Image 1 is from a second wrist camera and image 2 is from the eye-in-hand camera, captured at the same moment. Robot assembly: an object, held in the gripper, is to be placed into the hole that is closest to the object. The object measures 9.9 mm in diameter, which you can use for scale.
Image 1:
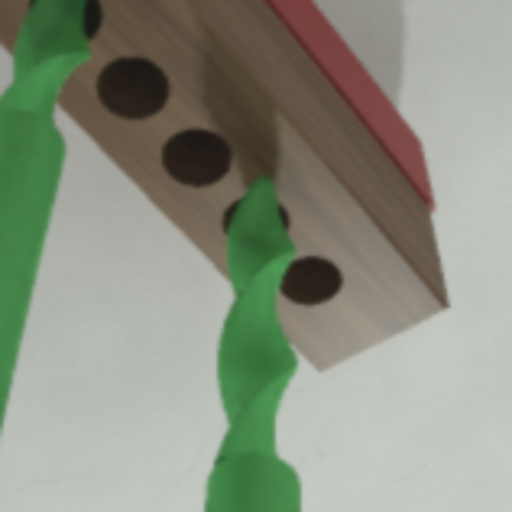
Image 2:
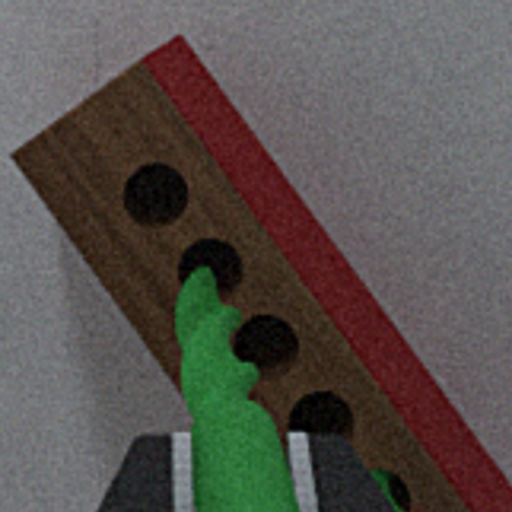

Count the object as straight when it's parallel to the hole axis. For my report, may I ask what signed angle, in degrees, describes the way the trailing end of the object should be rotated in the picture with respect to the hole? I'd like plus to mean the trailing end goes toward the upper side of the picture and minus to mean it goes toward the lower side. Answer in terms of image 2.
+6°
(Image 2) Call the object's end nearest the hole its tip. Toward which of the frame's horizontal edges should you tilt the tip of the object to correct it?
Toward the bottom edge
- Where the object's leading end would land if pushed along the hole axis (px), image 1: (263, 201)
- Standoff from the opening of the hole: 0.7 mm
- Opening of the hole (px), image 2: (210, 271)
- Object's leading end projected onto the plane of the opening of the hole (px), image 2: (203, 296)
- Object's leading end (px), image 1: (263, 204)
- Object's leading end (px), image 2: (203, 297)
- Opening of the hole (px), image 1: (255, 222)
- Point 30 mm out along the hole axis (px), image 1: (256, 364)
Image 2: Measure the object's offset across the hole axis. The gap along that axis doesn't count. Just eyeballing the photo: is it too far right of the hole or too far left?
It's too far left.
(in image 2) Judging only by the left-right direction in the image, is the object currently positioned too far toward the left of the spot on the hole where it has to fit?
Yes
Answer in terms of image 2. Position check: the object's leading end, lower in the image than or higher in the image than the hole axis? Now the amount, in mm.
Lower, 3.9 mm
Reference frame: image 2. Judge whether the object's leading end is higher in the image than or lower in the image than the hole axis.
Lower
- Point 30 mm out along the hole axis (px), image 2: (218, 303)
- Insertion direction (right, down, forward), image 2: [0.00, 0.08, 1.00]
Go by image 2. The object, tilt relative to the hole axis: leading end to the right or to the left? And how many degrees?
Left, 1 degree
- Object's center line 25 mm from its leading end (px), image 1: (260, 303)
